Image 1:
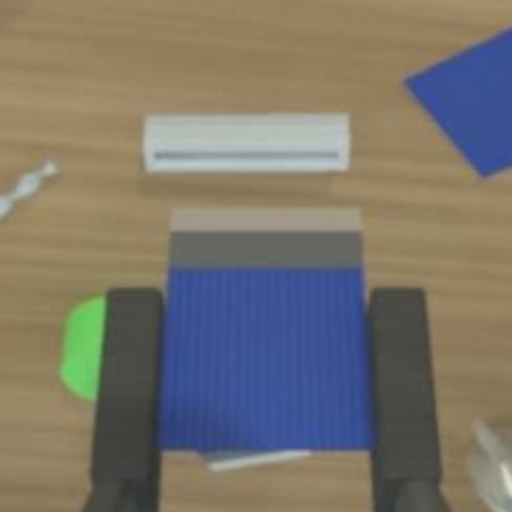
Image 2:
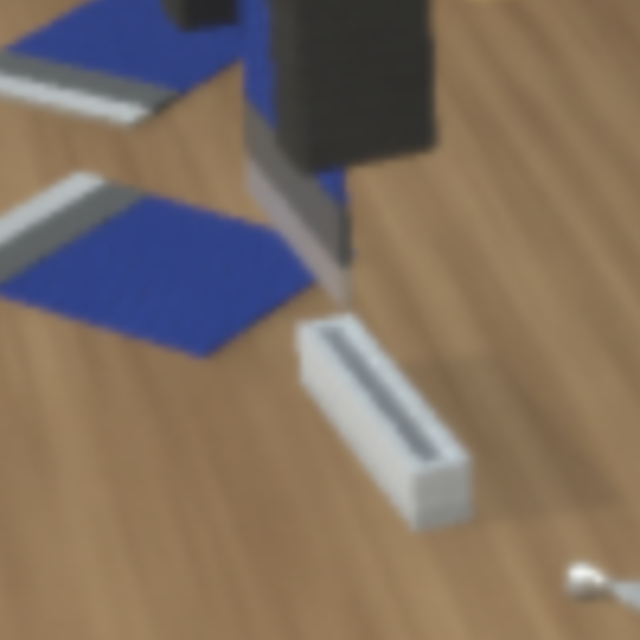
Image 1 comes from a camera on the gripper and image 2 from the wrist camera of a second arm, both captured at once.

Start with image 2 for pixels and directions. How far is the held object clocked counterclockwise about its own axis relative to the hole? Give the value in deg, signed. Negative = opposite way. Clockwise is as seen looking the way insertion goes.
-0.3
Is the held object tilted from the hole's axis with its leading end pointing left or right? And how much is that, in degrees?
0.0°
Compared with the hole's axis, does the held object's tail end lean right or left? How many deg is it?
0.0°
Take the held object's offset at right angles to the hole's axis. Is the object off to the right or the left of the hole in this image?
The left
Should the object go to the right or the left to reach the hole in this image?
The right
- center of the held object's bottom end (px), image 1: (265,210)
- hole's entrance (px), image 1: (246,158)
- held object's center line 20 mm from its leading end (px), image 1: (265,332)
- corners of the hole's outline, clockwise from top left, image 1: (154,153), (338,153), (337,163), (156,164)
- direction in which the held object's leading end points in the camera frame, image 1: [0.00, -0.87, 0.50]
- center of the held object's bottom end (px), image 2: (298,246)
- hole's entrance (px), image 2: (381,389)
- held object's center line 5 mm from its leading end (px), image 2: (296,197)
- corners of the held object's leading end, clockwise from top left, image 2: (247,190), (258,188), (353,306), (341,309)
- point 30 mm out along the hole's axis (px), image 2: (372,96)
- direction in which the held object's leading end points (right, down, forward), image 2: [-0.02, 0.90, 0.43]
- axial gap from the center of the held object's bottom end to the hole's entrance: 15.0 mm
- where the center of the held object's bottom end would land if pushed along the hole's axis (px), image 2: (304,389)
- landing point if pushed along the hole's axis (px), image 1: (265,128)
